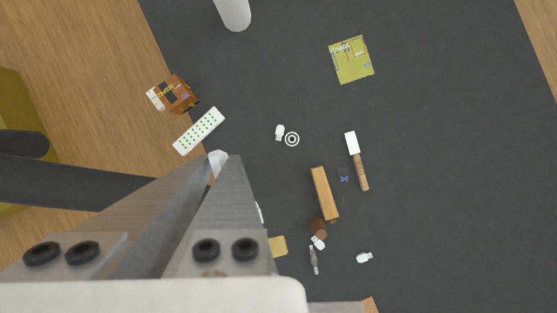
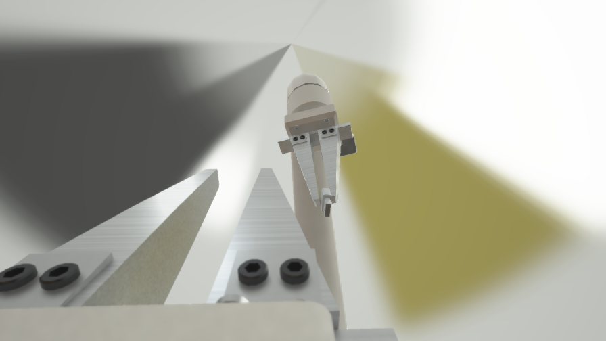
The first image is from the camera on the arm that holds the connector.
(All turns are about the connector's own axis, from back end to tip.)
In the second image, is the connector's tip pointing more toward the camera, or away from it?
toward
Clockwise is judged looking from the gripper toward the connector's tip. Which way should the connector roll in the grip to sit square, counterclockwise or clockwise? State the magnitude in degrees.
18 degrees clockwise
